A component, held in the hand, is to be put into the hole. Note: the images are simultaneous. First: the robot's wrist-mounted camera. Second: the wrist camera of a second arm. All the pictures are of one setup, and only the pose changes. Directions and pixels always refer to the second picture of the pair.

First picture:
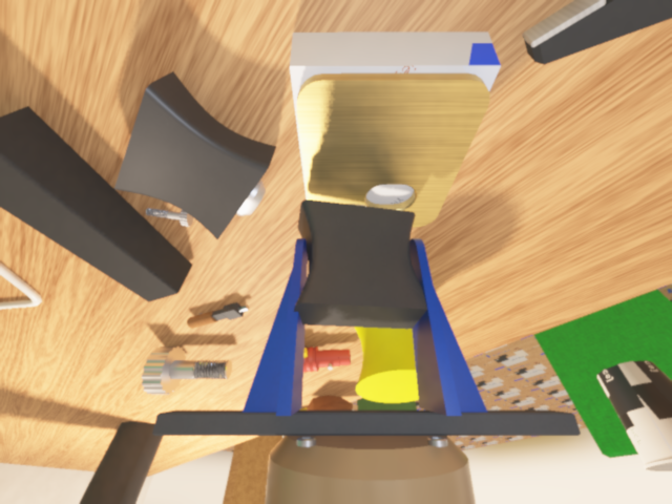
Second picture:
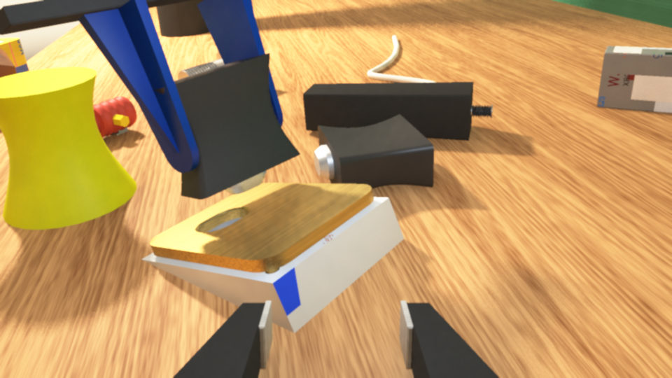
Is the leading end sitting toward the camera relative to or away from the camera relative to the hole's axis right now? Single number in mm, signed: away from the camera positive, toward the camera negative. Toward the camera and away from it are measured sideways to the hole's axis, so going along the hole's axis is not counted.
11.2

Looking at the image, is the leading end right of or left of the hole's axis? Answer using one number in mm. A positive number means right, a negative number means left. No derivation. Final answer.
13.2

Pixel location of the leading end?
[246, 187]

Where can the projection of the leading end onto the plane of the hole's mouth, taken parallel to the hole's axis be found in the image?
[251, 202]

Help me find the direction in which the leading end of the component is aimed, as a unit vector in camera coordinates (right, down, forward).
[0.26, 0.92, 0.30]

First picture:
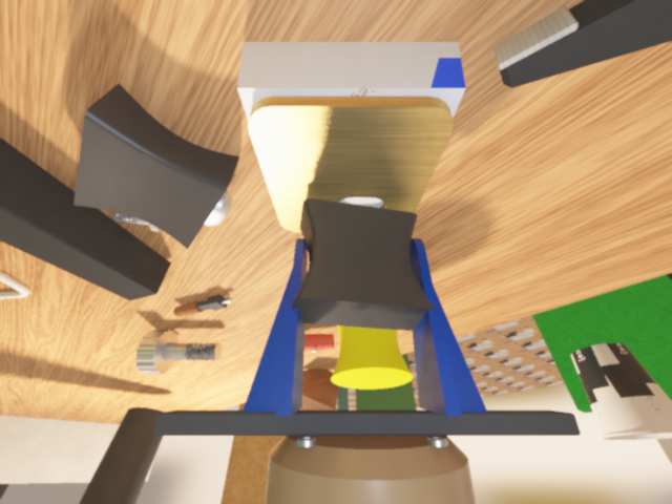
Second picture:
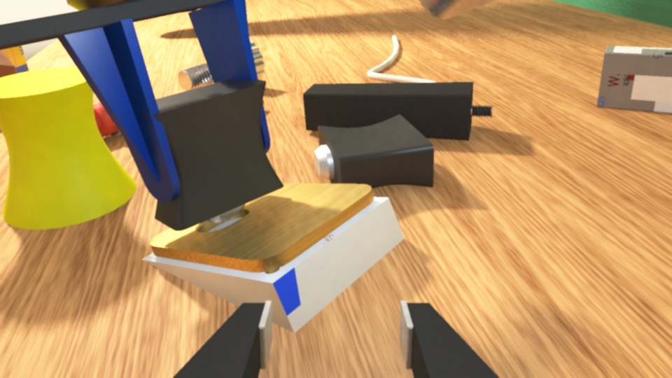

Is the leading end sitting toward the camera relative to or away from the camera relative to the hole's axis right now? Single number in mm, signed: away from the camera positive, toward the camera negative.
1.6

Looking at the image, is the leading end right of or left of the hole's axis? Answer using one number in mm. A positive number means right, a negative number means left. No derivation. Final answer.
1.0

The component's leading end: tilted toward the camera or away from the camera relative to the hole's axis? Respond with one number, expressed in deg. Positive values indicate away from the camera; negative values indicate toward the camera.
7

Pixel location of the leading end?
[224, 214]

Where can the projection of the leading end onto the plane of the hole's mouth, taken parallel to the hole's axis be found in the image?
[225, 217]

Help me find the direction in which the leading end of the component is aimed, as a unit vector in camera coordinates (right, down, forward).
[0.12, 0.91, 0.39]
